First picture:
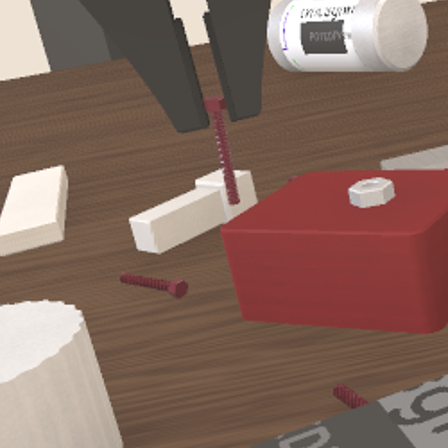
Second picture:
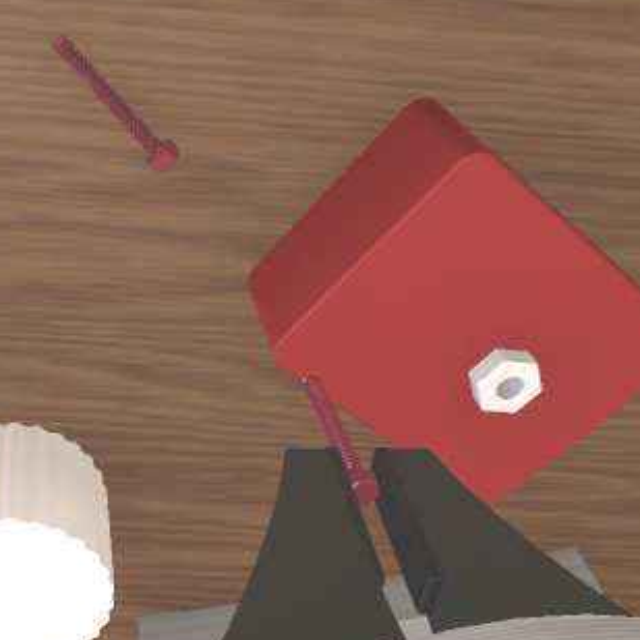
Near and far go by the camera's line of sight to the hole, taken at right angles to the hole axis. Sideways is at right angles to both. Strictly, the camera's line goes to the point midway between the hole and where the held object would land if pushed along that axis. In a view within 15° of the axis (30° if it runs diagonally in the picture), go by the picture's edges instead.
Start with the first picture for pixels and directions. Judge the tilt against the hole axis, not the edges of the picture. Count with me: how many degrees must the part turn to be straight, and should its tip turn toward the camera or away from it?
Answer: 2 degrees, toward the camera.

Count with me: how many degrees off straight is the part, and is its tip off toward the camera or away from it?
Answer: 2 degrees, away from the camera.

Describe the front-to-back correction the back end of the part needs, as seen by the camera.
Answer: Leaning away from the camera

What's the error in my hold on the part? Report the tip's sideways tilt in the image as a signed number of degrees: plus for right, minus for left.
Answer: -3°

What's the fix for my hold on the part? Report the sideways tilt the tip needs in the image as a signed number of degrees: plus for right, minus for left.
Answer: 3°

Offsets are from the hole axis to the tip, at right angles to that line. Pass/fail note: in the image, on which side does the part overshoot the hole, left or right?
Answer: Left

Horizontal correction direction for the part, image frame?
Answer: right
